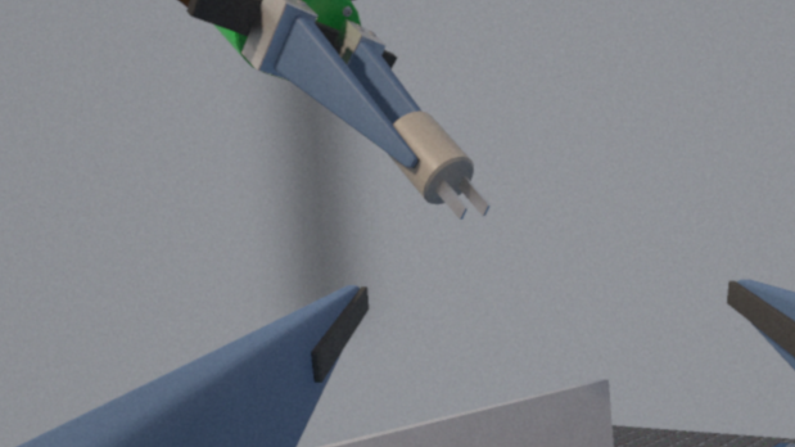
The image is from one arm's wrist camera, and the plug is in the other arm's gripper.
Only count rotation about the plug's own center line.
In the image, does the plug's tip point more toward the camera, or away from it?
Toward
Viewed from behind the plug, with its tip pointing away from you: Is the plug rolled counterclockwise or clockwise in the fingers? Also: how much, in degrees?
15.2° clockwise
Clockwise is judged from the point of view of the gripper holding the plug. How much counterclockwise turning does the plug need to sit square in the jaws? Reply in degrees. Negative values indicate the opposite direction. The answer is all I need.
15.2
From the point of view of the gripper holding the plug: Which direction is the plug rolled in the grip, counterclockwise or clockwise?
Clockwise
